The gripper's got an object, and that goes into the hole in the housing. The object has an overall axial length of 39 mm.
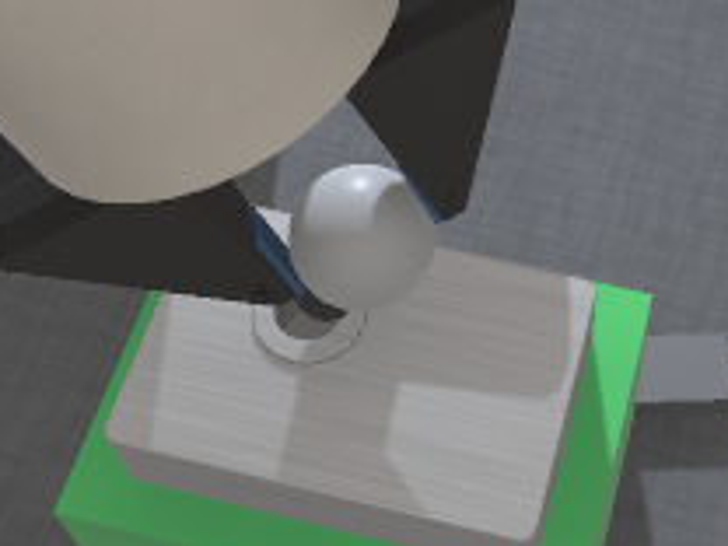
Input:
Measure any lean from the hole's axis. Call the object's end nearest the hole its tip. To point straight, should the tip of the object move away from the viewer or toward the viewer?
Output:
toward
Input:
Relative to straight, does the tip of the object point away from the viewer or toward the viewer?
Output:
away
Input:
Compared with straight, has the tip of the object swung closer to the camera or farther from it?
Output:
farther
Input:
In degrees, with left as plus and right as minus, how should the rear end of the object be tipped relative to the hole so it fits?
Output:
+18°
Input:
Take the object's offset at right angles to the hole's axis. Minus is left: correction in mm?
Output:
-3.4 mm
